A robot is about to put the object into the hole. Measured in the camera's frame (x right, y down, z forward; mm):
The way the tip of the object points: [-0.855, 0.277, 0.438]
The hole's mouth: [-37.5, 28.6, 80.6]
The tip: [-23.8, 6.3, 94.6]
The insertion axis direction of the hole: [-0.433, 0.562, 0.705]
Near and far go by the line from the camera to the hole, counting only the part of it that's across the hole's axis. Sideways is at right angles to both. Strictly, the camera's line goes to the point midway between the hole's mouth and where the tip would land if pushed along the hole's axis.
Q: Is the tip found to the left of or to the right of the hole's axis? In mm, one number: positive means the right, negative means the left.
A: 6.6

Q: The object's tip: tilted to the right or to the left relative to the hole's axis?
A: left

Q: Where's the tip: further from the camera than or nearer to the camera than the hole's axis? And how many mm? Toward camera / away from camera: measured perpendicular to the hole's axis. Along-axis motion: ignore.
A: 27.7 mm further
